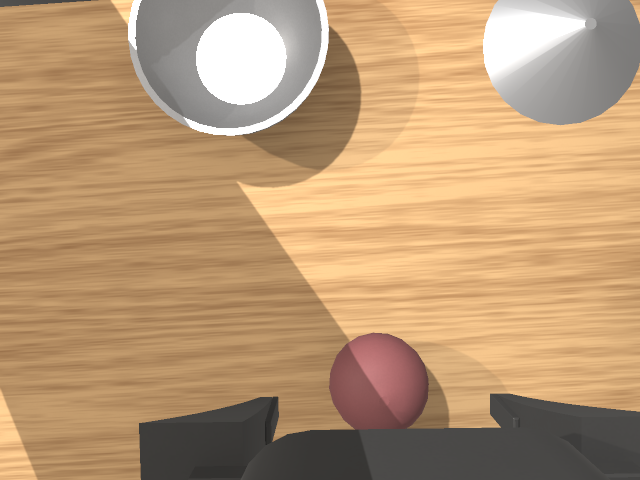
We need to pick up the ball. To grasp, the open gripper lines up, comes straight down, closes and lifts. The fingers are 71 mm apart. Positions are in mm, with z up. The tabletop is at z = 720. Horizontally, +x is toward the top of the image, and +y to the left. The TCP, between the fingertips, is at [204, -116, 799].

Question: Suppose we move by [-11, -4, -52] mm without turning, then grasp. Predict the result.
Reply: It's held firmly, and lifts cleanly.

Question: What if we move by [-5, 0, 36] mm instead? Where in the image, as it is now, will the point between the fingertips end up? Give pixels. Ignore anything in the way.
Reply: [399, 474]

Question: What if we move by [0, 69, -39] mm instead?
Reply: [209, 369]

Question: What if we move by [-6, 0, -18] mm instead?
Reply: [378, 403]

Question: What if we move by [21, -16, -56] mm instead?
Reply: [404, 313]

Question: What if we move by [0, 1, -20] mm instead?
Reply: [374, 385]

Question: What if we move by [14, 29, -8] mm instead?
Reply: [300, 356]

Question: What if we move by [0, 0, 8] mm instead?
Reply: [386, 414]
